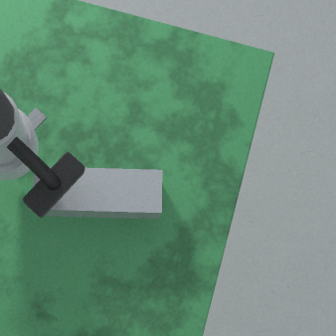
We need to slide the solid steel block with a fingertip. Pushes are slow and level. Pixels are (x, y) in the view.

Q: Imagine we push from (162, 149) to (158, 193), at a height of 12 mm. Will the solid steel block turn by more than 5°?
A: Yes.
